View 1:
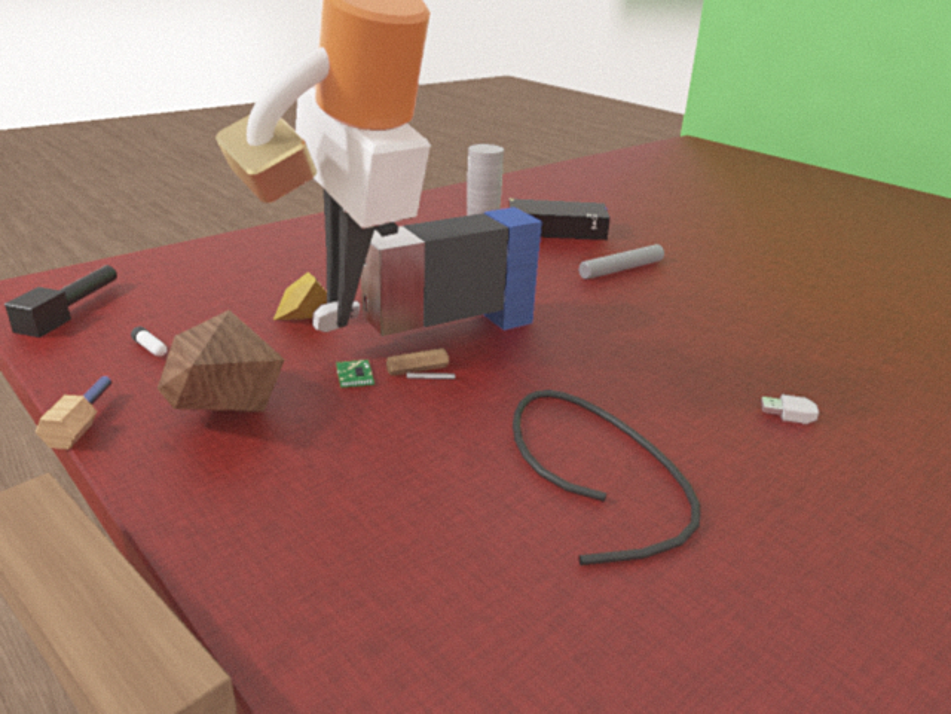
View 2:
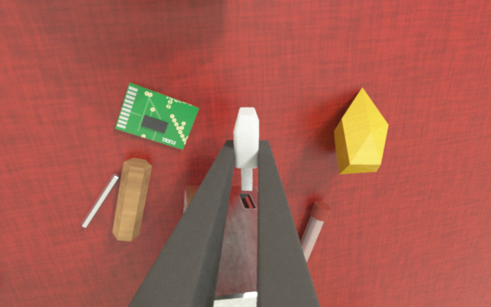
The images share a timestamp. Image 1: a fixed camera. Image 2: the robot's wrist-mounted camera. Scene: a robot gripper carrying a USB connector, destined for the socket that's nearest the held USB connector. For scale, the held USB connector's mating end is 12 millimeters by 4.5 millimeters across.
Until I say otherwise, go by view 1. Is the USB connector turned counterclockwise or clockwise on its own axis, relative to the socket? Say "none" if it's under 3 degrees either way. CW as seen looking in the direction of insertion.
Clockwise
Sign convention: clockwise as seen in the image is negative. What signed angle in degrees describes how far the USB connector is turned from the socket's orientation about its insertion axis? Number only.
-16
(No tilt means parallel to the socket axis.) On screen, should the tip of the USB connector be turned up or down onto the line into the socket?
down
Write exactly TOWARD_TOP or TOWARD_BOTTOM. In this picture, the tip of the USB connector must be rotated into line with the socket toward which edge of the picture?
TOWARD_BOTTOM
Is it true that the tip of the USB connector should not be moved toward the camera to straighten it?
No
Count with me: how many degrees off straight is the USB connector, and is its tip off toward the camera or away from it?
8 degrees, away from the camera.
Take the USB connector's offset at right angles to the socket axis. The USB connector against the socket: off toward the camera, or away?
away
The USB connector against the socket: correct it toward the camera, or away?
toward the camera
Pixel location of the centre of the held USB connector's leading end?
(357, 309)
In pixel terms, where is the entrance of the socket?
(365, 303)
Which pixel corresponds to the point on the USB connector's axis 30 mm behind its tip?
(319, 320)
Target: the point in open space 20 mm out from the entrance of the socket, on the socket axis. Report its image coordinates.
(339, 308)
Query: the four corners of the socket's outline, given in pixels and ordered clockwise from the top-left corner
(364, 294), (366, 296), (367, 312), (364, 309)
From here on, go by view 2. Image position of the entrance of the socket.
(247, 200)
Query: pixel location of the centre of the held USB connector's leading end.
(247, 183)
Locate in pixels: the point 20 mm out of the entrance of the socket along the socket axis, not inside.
(253, 159)
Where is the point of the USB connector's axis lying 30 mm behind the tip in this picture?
(246, 118)
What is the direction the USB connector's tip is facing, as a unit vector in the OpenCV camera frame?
[0.01, 0.91, 0.40]
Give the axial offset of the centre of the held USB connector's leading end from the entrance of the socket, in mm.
6.4 mm
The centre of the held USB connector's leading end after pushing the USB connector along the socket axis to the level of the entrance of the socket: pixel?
(245, 196)
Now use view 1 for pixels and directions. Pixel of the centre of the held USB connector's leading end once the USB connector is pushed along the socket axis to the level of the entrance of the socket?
(365, 307)
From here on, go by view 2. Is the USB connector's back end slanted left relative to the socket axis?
Yes
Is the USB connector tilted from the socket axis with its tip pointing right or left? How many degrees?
Right, 8 degrees
